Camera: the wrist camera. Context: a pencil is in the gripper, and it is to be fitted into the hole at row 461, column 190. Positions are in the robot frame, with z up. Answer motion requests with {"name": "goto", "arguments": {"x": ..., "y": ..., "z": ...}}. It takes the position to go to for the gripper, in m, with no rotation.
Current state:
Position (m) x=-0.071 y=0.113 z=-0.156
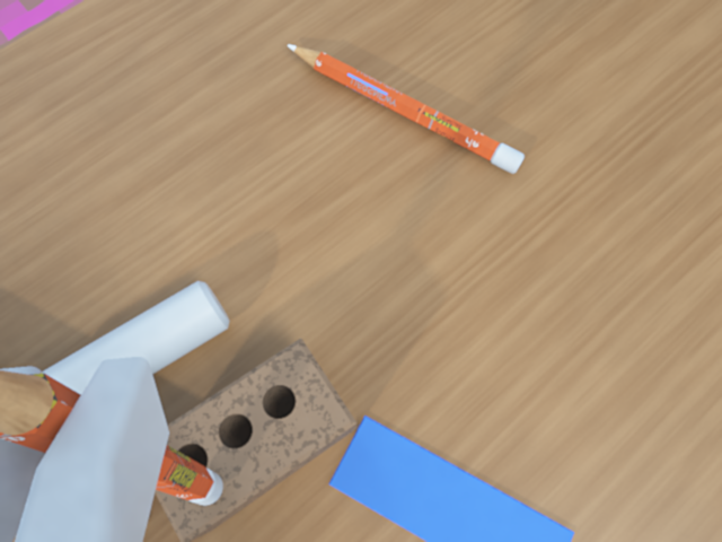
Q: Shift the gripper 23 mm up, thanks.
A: {"name": "goto", "arguments": {"x": -0.071, "y": 0.113, "z": -0.133}}
